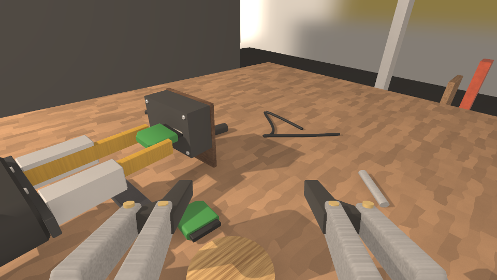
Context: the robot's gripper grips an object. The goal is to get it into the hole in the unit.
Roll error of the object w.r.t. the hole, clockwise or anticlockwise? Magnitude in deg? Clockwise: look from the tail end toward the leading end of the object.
Clockwise, 5°
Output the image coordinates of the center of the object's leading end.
[173, 130]
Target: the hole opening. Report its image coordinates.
[174, 130]
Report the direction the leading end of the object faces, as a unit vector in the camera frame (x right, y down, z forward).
[0.63, -0.37, 0.68]
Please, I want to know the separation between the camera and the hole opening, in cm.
30.7 cm
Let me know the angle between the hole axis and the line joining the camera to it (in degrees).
61°
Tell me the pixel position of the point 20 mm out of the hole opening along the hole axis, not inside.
[159, 136]
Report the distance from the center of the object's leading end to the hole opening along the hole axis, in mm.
0.1 mm
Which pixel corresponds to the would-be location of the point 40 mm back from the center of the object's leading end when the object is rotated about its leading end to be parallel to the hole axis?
[142, 143]
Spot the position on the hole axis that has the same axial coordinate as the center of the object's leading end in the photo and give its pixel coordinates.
[174, 130]
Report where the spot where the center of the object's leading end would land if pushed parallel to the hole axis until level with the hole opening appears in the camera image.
[173, 129]
